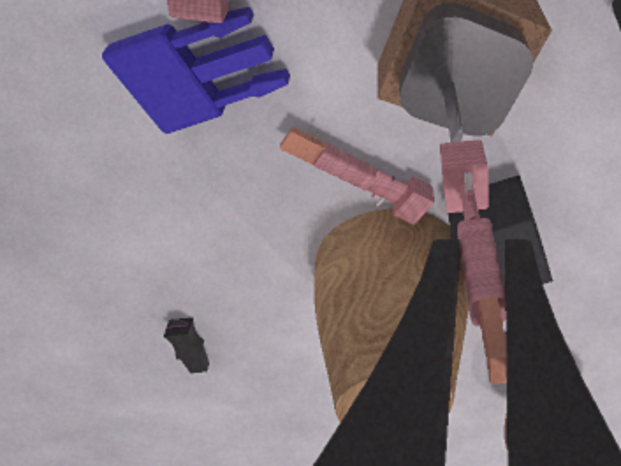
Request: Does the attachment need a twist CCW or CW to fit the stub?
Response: It needs a 27° twist CW.
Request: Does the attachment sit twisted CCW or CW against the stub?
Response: It sits twisted 27° CCW.
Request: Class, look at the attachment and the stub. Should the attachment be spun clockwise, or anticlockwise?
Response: clockwise
